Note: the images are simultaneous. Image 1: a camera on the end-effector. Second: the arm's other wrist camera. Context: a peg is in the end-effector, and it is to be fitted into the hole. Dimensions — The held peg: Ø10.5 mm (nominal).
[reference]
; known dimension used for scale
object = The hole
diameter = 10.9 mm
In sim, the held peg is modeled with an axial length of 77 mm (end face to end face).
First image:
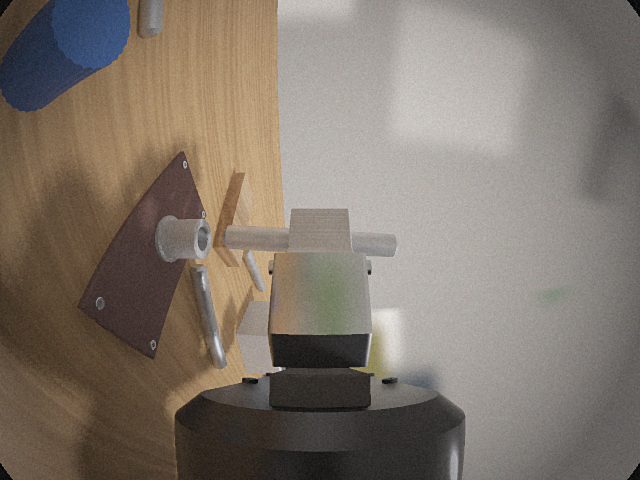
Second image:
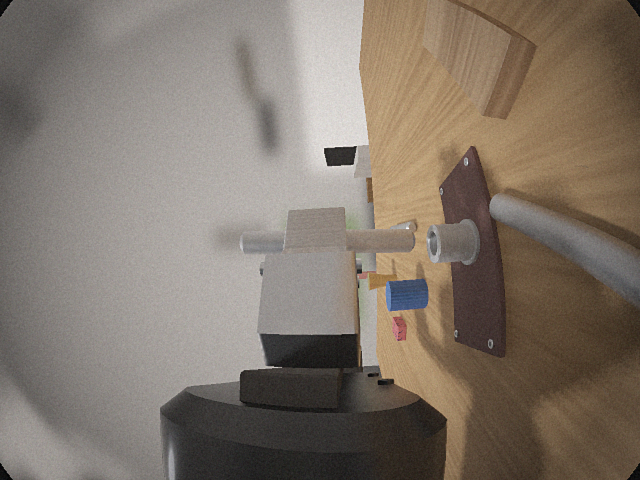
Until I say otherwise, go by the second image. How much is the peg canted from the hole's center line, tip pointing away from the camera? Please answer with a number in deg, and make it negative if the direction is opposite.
5

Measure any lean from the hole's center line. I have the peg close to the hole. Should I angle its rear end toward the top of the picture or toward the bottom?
Bottom

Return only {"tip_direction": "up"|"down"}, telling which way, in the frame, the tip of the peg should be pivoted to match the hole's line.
{"tip_direction": "up"}
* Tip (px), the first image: [224, 236]
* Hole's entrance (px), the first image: [203, 238]
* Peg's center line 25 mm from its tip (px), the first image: [280, 239]
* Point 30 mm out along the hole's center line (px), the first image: [268, 238]
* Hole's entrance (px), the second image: [432, 243]
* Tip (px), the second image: [412, 240]
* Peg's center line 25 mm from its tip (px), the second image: [358, 241]
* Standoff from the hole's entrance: 9.8 mm
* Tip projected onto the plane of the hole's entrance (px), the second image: [432, 239]
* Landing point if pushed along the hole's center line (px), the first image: [205, 236]
